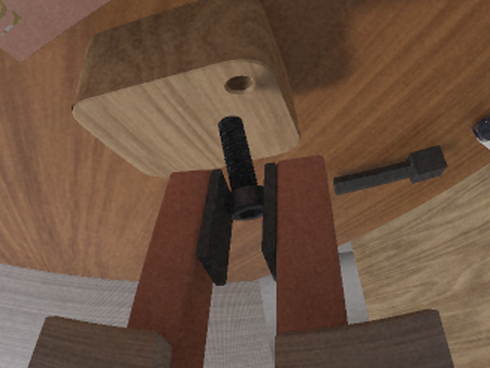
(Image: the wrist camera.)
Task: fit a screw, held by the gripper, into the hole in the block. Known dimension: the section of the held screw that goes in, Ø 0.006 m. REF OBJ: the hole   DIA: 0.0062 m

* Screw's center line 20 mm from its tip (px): (247, 201)
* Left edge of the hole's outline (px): (227, 86)
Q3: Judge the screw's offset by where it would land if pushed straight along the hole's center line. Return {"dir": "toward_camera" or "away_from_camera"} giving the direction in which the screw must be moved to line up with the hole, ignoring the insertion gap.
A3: {"dir": "toward_camera"}
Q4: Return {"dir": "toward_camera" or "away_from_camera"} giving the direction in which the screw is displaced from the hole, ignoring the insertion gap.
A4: {"dir": "away_from_camera"}
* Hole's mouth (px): (239, 85)
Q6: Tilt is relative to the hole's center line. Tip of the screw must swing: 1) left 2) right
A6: 2
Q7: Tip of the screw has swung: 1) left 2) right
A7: 1
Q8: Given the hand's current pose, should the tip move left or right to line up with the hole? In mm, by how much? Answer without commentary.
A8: Right, 3 mm
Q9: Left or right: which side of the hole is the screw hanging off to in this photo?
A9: left
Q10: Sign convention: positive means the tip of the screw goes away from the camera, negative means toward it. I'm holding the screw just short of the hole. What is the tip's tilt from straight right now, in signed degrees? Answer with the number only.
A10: 3
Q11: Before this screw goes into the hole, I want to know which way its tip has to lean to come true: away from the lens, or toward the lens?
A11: Toward the lens
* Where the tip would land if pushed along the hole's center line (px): (227, 91)
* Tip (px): (230, 122)
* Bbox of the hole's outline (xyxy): [227, 77, 252, 92]
